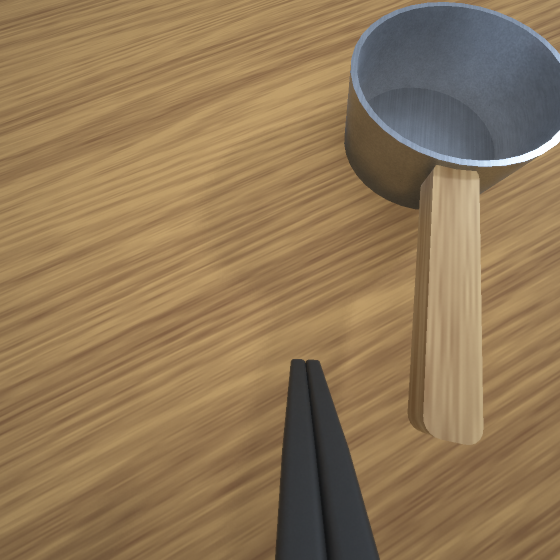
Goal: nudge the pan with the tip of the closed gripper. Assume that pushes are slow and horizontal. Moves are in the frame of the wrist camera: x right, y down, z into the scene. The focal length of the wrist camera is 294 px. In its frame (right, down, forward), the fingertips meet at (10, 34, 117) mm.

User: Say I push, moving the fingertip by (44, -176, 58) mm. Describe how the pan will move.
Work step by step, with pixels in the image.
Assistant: The push goes from (304, 364) to (370, 41).
In the image, it goes mostly up.
The center of mass is at (432, 133). Projected to the push's height, it's at (455, 97).
The push's line passes left of the center of mass.
Pushing up, left of the center of mass, turns it clockwise.
Answer: It slides, and turns clockwise by about 30° (seen from above).

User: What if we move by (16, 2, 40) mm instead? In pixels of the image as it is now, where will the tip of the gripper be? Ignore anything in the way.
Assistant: (328, 346)

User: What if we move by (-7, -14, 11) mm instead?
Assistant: (286, 324)

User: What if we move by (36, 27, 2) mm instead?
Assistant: (392, 429)

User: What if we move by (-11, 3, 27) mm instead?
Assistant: (277, 354)

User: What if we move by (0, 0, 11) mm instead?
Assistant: (302, 357)

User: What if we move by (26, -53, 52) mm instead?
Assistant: (341, 246)
